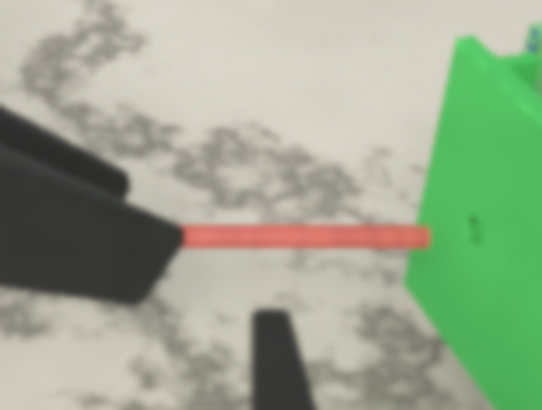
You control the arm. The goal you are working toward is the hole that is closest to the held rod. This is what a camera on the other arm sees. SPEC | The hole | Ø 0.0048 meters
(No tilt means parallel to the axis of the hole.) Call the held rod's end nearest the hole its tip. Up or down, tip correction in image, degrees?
Up 10°
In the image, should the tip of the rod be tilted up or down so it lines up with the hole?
up
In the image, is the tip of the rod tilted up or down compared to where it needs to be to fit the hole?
down
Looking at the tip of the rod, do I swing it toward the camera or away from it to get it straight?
Away
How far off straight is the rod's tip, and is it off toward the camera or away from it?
11°, toward the camera
